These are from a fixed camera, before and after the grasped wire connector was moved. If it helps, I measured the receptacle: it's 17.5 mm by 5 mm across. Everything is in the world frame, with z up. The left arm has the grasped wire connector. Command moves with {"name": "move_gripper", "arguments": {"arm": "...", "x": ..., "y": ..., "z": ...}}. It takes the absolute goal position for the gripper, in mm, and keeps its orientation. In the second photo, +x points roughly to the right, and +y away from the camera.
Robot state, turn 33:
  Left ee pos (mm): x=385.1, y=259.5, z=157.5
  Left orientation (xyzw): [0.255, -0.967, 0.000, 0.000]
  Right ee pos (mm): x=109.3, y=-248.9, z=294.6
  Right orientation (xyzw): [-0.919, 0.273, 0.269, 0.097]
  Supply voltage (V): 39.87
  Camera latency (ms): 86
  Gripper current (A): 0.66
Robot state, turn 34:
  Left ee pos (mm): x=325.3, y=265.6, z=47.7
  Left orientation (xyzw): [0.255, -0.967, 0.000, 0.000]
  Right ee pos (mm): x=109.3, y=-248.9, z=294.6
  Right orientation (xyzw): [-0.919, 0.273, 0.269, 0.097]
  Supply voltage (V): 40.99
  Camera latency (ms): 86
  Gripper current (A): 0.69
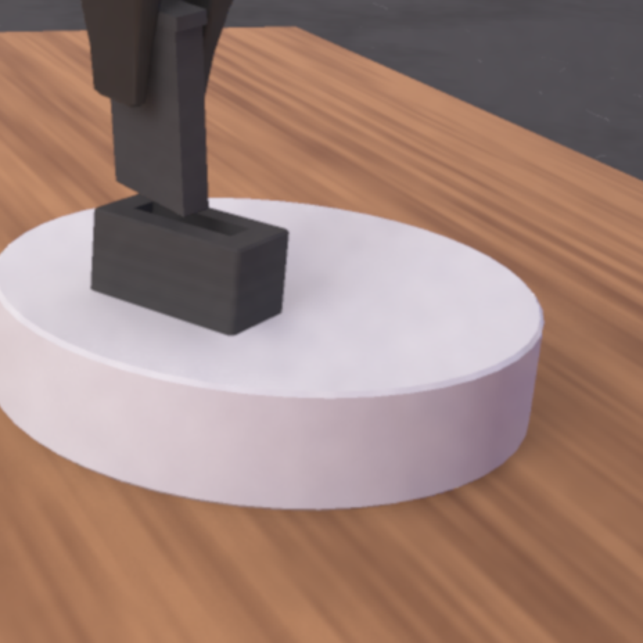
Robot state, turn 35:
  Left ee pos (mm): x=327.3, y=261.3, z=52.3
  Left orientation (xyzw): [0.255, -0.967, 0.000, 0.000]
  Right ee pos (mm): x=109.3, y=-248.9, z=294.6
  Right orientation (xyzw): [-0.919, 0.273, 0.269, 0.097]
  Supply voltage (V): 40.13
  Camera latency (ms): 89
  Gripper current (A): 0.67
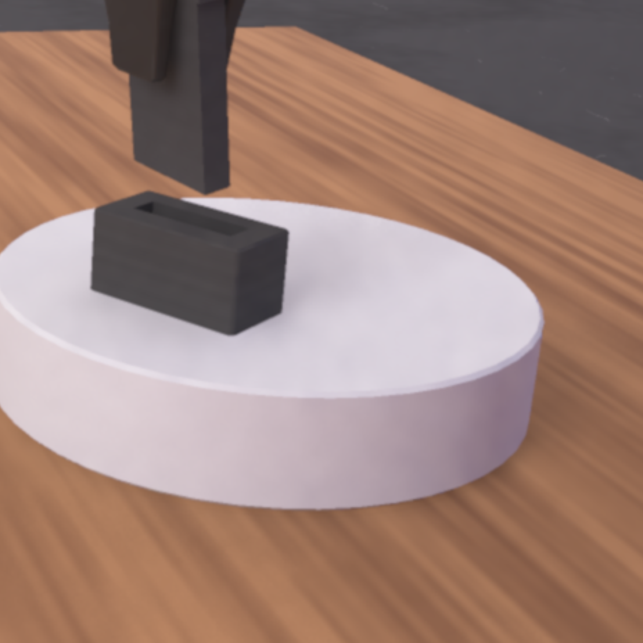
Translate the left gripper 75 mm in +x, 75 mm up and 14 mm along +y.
{"name": "move_gripper", "arguments": {"arm": "left", "x": 402.3, "y": 275.3, "z": 127.3}}

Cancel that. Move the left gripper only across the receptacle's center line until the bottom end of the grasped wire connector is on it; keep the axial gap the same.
{"name": "move_gripper", "arguments": {"arm": "left", "x": 329.5, "y": 263.6, "z": 52.3}}
